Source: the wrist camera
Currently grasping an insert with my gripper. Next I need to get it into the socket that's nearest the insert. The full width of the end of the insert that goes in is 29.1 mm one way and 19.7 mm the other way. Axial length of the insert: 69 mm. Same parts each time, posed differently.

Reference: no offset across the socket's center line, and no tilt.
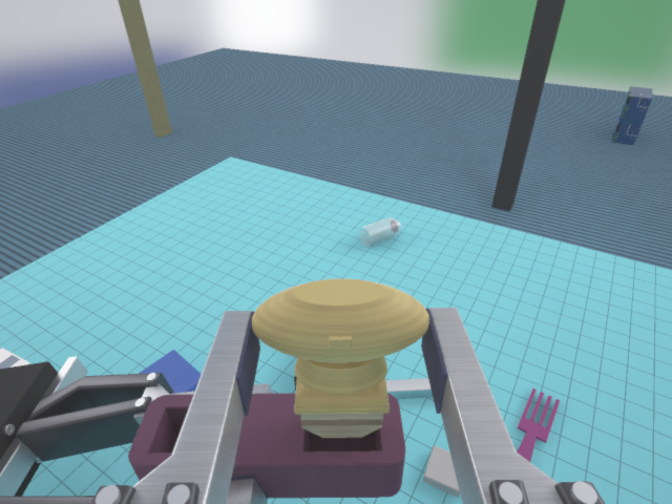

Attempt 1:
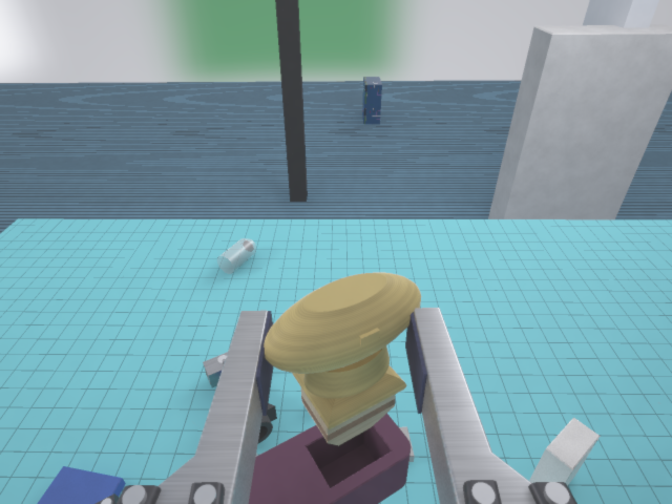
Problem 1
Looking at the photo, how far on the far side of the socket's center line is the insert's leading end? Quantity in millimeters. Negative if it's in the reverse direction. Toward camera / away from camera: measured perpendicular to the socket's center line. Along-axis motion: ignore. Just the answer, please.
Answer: 0.0
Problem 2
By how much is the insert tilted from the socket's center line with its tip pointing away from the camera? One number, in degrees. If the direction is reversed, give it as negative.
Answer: 0

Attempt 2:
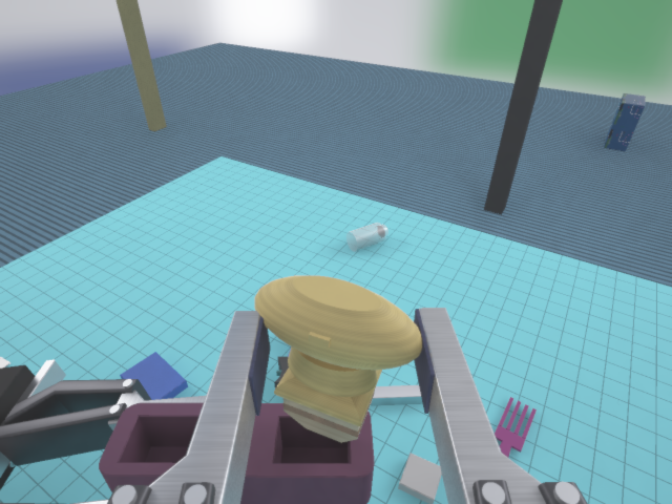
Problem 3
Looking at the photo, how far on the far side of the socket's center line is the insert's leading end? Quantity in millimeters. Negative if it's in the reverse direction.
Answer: +1.9
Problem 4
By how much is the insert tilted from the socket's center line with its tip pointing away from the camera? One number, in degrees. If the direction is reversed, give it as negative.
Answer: +1

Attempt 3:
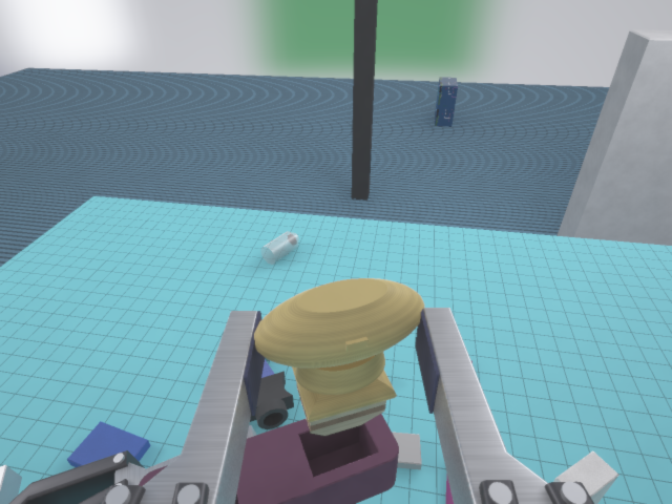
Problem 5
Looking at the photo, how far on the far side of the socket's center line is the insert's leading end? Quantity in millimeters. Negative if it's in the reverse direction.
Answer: -1.9
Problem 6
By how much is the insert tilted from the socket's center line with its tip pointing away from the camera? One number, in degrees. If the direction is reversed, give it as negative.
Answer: +4

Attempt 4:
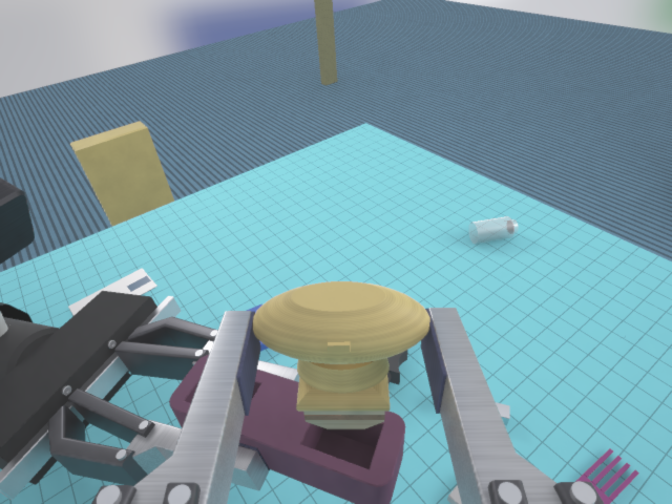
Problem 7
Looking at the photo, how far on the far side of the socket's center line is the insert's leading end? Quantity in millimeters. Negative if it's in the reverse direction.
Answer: +0.9
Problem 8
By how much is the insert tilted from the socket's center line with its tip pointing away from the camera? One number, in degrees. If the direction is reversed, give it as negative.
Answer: 0
